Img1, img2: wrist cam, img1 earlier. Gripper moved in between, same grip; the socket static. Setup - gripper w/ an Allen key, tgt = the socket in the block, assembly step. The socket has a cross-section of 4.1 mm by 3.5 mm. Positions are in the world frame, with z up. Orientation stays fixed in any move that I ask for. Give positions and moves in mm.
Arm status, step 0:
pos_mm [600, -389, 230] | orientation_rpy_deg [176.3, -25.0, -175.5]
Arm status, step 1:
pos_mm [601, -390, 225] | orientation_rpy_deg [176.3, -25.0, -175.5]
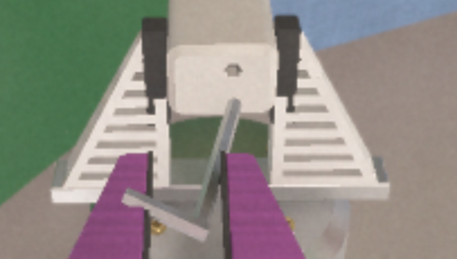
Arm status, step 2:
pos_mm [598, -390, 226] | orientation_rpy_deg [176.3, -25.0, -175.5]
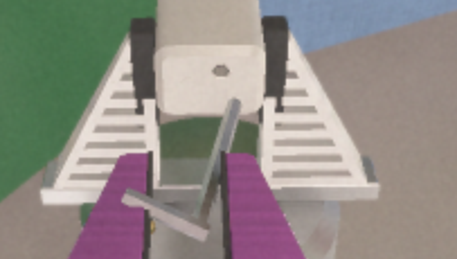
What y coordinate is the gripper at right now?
-390 mm
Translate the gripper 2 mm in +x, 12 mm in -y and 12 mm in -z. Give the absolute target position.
[600, -402, 214]
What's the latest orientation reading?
[176.3, -25.0, -175.5]
